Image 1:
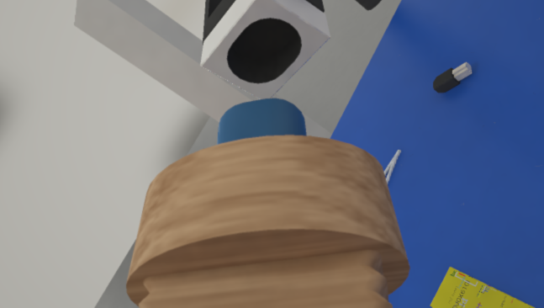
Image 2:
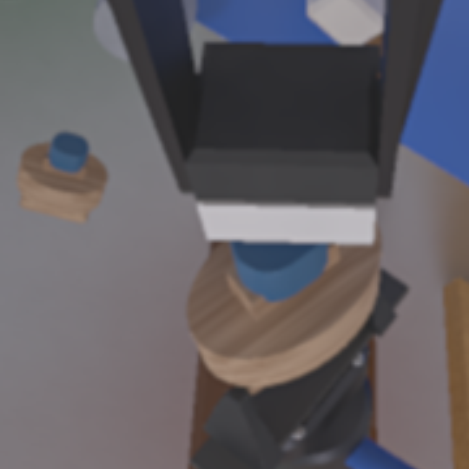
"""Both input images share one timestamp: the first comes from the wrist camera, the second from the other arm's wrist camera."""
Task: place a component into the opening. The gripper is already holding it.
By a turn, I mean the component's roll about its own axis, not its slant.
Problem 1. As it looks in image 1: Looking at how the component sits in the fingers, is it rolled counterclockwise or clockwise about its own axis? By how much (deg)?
counterclockwise, 13°
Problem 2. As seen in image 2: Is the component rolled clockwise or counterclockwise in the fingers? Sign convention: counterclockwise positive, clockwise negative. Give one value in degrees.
-13
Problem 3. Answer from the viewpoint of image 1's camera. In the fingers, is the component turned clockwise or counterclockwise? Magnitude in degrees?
counterclockwise, 13°
